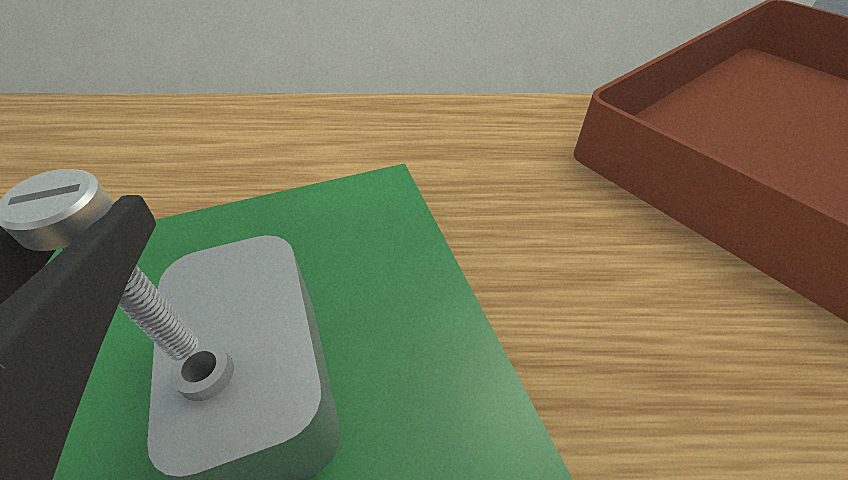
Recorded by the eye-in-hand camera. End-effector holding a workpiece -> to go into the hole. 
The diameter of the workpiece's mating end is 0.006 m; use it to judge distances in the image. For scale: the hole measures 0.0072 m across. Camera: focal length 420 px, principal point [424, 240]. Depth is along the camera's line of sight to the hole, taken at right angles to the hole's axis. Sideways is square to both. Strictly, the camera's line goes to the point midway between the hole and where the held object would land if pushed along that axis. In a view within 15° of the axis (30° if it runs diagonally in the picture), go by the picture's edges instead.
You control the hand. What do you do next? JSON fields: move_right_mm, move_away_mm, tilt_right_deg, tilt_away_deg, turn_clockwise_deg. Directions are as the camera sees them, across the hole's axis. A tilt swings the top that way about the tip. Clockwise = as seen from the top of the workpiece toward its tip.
{"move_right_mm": -0.3, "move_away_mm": -0.2, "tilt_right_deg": 0, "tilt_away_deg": 0, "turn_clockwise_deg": 0}
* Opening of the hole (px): [198, 366]
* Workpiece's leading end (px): [183, 347]
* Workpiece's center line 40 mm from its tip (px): [53, 203]
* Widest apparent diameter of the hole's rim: 39 px
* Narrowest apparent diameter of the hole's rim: 27 px
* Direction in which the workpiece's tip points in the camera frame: [0.00, 0.66, 0.75]
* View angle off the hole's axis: 36 degrees
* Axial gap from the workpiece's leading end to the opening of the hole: 0.8 cm
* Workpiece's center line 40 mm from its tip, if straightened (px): [52, 203]
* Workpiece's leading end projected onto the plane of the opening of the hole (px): [199, 364]
